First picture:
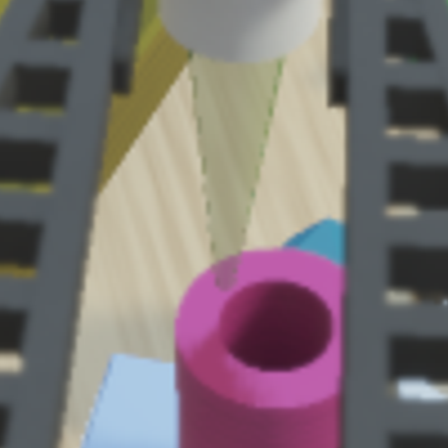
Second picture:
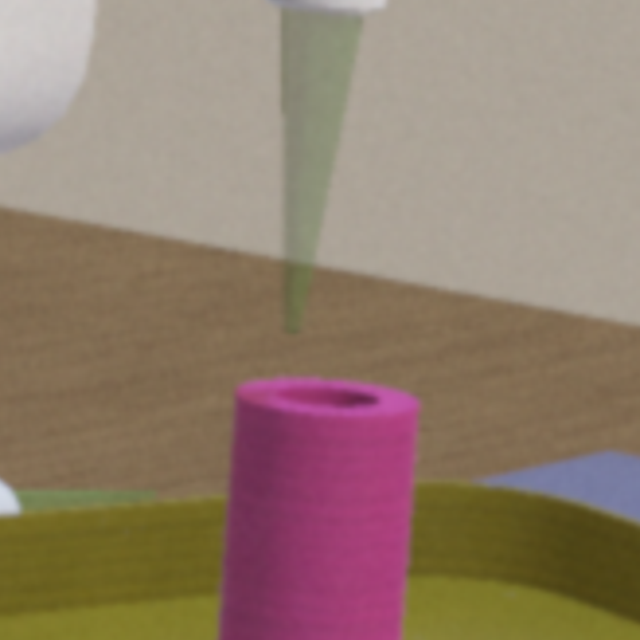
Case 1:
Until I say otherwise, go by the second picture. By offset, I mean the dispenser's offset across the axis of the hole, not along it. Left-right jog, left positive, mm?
-6 mm
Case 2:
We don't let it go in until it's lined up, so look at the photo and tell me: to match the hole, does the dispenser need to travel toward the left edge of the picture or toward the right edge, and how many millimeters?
Toward the right edge, 6 mm
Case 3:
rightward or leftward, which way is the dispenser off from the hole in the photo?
leftward
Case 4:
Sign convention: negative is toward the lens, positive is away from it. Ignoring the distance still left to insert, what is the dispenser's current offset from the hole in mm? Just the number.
4
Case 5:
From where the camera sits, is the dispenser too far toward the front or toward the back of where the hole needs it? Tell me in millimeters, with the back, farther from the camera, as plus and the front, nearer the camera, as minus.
+4 mm
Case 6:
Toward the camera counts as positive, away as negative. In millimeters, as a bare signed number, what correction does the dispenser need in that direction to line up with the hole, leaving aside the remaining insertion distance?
4
